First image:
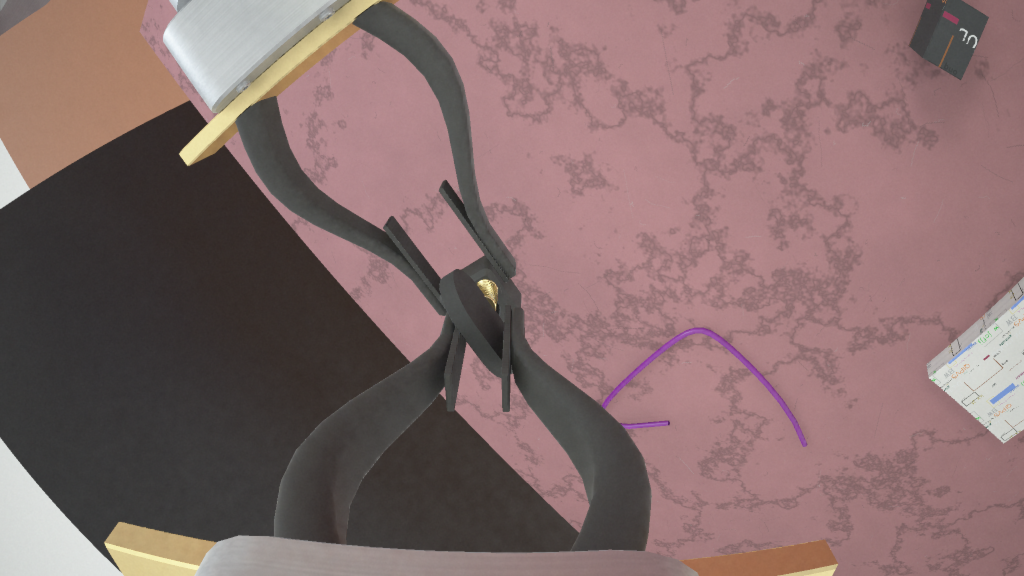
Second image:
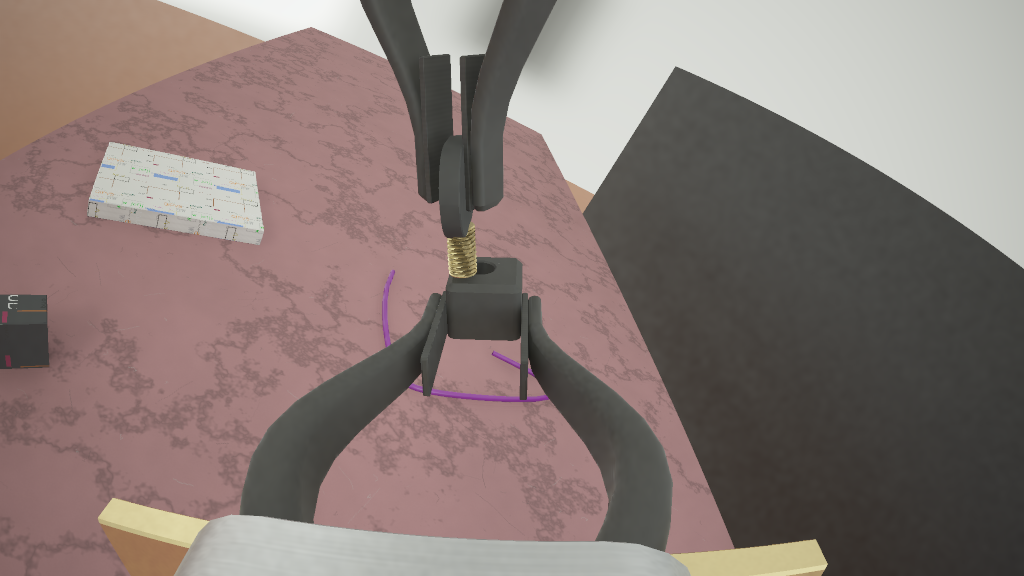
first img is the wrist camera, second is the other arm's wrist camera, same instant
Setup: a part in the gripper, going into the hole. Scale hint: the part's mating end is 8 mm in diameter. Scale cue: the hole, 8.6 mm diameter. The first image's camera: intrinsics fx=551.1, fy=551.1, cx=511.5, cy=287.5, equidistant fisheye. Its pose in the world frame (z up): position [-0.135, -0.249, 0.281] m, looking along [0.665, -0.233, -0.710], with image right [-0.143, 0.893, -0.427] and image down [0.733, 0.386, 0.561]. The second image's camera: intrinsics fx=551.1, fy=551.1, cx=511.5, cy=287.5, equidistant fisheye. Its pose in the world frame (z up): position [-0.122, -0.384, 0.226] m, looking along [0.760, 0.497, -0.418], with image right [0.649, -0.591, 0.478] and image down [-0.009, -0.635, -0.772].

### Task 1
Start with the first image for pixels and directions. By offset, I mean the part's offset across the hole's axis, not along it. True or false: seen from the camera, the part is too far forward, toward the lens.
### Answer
True

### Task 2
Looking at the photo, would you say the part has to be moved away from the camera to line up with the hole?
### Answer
Yes

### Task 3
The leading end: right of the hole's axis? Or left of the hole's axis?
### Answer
left

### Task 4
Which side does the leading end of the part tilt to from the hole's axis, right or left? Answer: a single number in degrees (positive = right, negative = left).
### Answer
-2

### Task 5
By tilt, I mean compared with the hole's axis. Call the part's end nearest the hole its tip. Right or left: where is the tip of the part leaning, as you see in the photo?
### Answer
left
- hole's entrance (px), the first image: (486,310)
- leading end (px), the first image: (485,290)
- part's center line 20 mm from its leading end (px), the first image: (482,316)
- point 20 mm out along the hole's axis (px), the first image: (481,337)
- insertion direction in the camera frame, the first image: [0.04, -0.38, 0.92]
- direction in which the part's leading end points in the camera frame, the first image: [0.01, -0.37, 0.93]
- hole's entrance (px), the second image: (479,267)
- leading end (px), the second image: (463,272)
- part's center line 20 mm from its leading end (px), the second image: (459,203)
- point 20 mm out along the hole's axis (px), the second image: (479,201)
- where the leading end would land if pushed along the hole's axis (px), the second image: (463,276)
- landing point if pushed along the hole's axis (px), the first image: (486,288)
